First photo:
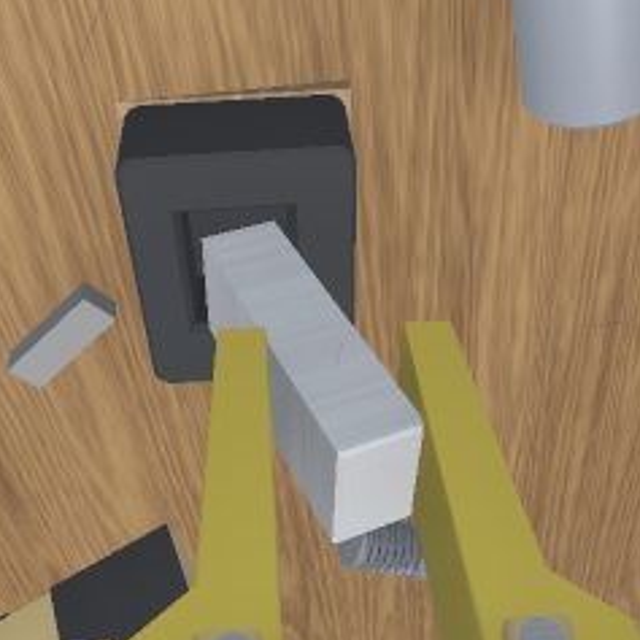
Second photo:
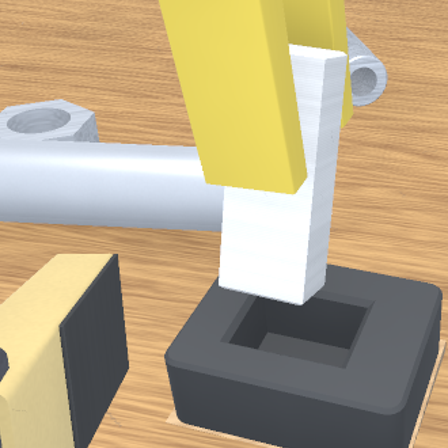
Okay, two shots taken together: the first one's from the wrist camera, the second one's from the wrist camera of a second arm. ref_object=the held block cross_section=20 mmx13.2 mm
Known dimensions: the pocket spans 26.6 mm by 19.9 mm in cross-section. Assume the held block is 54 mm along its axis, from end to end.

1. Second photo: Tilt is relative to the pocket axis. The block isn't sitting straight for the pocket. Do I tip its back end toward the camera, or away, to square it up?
Toward
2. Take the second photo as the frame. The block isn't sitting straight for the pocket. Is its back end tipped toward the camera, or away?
Away
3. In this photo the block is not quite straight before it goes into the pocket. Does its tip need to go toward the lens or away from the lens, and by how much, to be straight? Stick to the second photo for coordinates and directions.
Away from the lens, 19°
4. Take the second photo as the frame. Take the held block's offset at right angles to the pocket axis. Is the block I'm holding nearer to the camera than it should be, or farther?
It's farther than it should be.
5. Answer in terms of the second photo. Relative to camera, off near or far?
Far
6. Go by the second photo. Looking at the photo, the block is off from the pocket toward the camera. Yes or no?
No
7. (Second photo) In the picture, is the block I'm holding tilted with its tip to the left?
Yes
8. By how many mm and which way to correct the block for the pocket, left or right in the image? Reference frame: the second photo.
5.5 mm right
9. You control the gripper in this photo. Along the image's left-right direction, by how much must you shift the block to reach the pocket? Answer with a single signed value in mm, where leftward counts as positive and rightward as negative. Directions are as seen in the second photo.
-5.5 mm
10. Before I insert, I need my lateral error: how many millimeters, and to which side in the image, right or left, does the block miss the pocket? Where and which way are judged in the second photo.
5.5 mm, left
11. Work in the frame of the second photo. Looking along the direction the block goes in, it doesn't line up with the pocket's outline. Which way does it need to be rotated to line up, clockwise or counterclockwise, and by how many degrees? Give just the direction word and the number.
counterclockwise 2
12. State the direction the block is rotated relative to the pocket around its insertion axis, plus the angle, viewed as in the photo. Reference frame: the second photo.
clockwise, 2°
